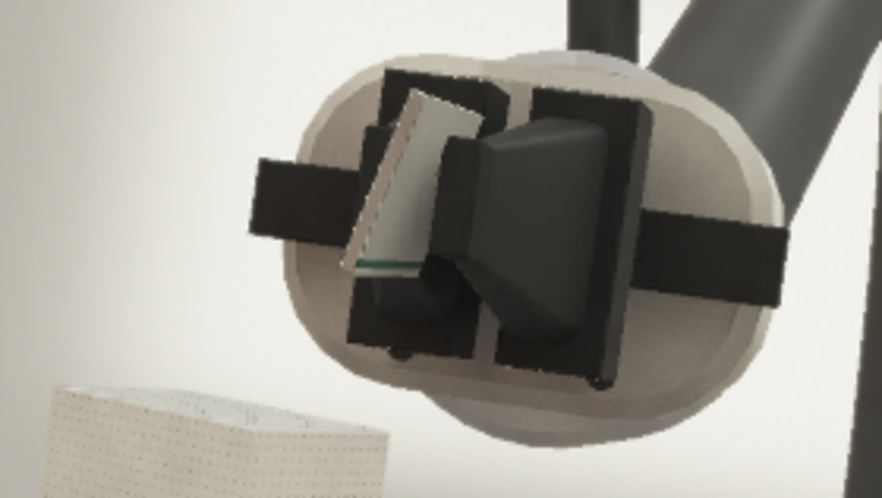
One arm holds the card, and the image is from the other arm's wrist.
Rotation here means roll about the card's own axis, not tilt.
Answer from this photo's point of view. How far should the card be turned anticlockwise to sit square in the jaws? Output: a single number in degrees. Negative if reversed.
15

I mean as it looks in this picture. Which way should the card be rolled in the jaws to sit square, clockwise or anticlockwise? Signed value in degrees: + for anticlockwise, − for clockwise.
15

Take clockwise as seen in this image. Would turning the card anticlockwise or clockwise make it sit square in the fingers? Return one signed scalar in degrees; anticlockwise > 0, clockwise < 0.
15

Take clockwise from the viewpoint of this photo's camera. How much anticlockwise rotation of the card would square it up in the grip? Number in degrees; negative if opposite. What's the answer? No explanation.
15
